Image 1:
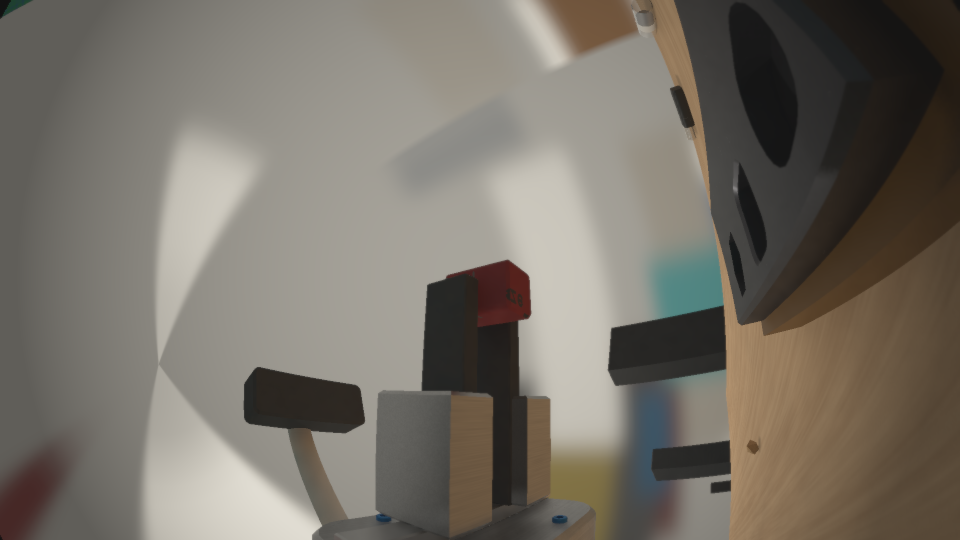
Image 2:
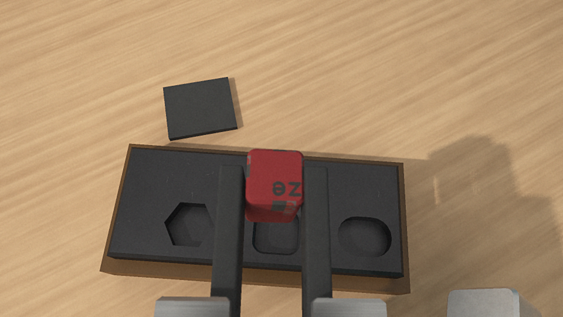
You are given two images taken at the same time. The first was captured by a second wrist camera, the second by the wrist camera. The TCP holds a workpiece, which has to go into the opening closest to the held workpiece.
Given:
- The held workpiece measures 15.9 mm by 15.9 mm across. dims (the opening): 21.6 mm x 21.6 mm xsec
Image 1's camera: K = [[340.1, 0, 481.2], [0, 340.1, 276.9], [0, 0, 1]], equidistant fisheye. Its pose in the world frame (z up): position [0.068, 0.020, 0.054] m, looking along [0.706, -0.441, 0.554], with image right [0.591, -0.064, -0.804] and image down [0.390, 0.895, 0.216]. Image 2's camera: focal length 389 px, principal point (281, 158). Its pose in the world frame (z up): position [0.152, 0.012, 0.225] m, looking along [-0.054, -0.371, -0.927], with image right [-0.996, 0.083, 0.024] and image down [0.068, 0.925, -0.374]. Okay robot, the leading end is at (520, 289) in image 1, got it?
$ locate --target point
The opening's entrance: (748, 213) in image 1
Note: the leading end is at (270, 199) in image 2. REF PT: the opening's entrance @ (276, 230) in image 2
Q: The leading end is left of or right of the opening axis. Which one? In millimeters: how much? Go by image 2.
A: Left, 3.1 mm
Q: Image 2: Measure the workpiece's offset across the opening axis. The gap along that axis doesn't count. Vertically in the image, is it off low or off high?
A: Low
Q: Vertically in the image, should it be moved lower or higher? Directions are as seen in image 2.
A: Higher
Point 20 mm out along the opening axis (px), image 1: (677, 232)
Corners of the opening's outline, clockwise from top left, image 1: (735, 154), (767, 238), (755, 267), (733, 196)
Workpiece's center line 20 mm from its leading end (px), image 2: (274, 179)
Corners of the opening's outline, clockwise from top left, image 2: (257, 207), (299, 210), (297, 254), (253, 250)
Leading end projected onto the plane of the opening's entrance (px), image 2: (270, 237)
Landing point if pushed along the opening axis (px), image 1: (752, 232)
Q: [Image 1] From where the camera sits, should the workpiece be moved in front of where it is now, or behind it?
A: in front
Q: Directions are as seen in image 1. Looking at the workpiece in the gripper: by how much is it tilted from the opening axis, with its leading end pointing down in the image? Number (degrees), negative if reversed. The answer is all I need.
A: +1
